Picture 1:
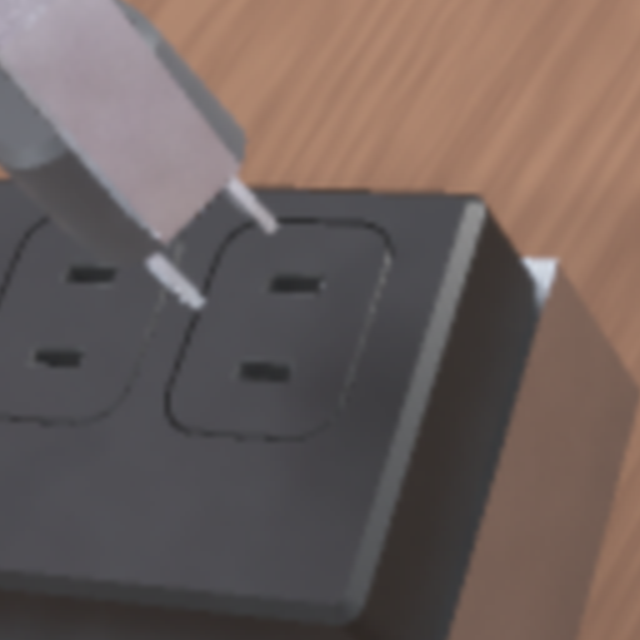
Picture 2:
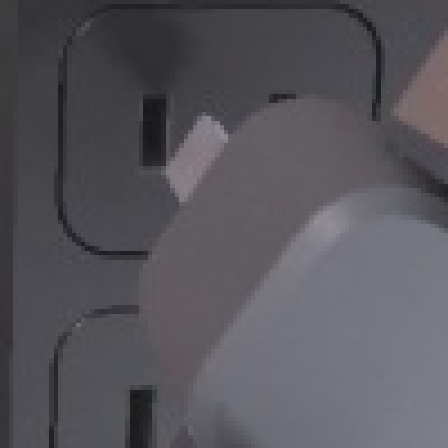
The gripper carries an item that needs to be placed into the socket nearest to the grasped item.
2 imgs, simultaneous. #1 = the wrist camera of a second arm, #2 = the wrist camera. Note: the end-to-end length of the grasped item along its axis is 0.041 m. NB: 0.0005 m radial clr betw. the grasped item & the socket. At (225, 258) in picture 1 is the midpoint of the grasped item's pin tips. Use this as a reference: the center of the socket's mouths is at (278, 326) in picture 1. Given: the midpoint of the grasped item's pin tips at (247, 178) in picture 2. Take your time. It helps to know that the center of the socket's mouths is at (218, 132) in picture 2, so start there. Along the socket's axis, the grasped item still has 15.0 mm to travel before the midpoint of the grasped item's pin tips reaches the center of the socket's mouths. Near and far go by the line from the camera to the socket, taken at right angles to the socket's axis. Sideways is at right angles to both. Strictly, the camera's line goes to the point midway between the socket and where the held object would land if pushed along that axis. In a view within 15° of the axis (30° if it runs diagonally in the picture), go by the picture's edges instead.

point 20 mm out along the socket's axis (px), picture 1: (209, 243)
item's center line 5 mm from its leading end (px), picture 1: (204, 236)
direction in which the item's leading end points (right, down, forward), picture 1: [0.38, 0.58, 0.73]
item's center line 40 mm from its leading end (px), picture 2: (385, 377)
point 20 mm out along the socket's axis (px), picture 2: (273, 186)
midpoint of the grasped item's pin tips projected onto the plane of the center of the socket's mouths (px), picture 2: (208, 138)
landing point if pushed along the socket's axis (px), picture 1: (276, 318)
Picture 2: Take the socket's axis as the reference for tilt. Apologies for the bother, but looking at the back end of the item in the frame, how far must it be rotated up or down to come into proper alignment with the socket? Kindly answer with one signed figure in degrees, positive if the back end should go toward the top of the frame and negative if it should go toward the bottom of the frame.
+4°
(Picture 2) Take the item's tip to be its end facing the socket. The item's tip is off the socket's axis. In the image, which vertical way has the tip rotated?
Up
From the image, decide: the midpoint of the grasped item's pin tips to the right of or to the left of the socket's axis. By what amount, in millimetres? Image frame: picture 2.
left, 1.0 mm
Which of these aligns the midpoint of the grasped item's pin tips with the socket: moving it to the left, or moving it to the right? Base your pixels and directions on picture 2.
right
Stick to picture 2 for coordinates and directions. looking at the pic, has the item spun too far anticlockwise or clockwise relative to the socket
clockwise
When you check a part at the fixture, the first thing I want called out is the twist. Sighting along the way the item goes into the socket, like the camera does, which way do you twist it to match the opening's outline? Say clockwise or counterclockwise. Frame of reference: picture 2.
counterclockwise
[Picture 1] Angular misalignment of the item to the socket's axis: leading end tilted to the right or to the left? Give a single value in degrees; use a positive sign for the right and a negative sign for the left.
2
